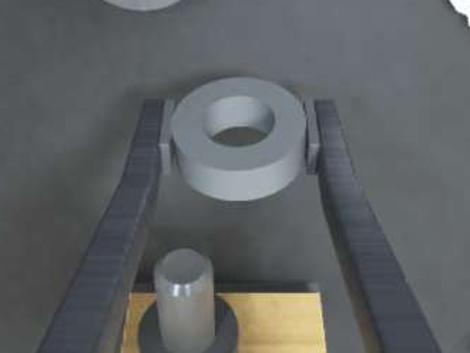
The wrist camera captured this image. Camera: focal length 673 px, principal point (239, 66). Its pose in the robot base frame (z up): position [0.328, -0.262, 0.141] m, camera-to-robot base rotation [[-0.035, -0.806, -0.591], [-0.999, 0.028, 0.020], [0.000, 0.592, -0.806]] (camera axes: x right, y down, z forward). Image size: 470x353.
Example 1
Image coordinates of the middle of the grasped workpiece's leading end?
(240, 151)
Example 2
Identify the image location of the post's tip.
(183, 266)
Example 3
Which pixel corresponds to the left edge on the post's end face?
(161, 267)
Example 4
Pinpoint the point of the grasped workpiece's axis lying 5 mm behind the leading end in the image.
(239, 135)
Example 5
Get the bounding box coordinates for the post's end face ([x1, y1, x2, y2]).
[161, 248, 204, 284]
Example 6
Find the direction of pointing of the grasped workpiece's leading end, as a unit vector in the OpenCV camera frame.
[0.04, 0.78, 0.62]
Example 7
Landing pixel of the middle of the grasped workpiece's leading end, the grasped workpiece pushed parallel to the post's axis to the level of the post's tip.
(239, 267)
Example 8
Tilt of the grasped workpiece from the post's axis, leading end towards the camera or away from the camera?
away
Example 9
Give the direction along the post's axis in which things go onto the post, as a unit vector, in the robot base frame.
[-1.00, 0.03, 0.00]
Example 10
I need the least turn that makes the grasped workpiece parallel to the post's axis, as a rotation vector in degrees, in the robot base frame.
[0, 2, -2]
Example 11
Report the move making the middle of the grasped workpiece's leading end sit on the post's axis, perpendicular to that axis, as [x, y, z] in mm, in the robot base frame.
[0.5, 15.0, -0.4]
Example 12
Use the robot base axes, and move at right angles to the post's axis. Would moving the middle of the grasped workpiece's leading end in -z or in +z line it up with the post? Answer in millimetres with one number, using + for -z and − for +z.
0
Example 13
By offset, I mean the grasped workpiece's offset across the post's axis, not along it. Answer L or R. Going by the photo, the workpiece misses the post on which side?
R
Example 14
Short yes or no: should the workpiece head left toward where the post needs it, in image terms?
Yes
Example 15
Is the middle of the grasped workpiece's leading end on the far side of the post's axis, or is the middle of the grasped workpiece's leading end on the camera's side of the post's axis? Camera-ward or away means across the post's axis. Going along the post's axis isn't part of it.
camera's side
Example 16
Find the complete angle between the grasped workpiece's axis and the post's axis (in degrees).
3.4
